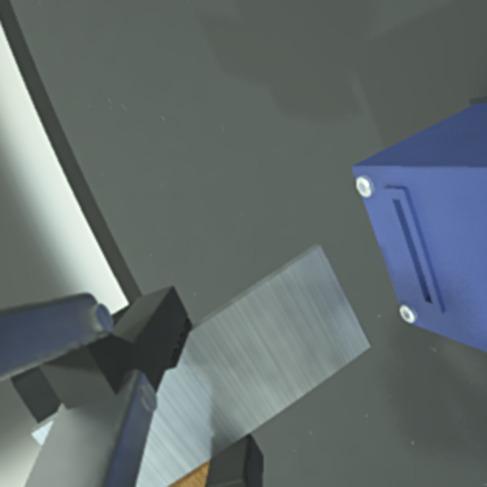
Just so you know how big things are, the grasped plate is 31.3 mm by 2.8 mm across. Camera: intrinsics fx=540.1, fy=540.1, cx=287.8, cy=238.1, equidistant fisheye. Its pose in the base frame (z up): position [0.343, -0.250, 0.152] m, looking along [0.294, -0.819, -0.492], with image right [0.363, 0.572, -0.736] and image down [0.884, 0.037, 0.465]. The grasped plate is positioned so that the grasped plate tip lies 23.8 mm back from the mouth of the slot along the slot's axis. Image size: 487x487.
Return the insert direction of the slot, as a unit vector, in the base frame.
[0.00, 0.16, -0.99]
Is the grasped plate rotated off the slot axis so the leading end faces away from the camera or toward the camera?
toward
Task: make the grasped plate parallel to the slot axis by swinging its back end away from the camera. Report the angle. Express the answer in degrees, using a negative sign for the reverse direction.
-6
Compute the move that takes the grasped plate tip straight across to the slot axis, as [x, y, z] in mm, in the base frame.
[0.0, -0.2, 0.0]
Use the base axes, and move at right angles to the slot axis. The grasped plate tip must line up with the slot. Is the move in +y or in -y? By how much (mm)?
0 mm
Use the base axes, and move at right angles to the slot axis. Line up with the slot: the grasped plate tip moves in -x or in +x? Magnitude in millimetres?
0 mm
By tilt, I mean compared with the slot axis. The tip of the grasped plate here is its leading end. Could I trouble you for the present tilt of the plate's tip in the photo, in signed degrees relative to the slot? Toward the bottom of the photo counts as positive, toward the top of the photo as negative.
-3°
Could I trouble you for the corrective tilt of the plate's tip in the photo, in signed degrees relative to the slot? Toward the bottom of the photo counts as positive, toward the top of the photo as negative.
+3°
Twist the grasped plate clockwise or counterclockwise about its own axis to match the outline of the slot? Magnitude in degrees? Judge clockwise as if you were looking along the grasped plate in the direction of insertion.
0 degrees
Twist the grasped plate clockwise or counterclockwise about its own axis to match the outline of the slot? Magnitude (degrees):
0 degrees
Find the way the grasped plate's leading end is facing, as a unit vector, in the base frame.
[-0.09, 0.24, -0.97]
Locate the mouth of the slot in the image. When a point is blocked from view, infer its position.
(413, 252)
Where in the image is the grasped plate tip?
(345, 297)
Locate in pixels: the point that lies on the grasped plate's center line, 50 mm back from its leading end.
(175, 411)
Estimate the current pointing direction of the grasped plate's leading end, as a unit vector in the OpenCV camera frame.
[0.81, -0.52, 0.25]
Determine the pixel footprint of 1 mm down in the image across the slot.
3.7
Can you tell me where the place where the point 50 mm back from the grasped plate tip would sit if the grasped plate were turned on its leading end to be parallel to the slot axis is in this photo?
(169, 403)
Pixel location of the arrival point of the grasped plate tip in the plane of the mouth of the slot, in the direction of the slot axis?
(413, 252)
